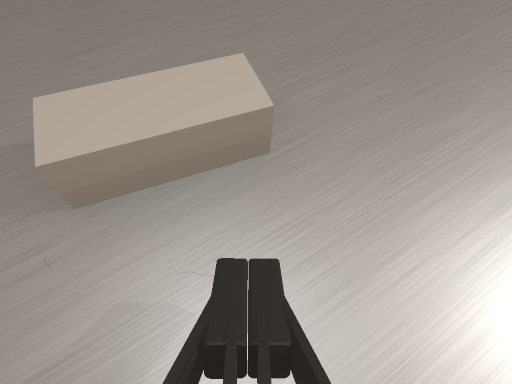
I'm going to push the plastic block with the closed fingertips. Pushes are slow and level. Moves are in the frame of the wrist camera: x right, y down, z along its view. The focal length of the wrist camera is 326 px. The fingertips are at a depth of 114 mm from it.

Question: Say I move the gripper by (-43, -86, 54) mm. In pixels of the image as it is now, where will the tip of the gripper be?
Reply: (166, 79)

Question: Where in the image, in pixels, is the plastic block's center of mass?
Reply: (162, 127)

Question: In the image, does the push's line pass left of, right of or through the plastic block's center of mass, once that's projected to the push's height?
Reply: Right of it

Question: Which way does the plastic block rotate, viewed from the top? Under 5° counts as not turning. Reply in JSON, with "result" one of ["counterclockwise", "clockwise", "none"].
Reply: {"result": "counterclockwise"}

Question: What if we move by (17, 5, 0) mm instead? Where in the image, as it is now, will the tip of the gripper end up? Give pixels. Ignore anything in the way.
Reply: (295, 287)

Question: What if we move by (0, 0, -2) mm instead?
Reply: (247, 273)
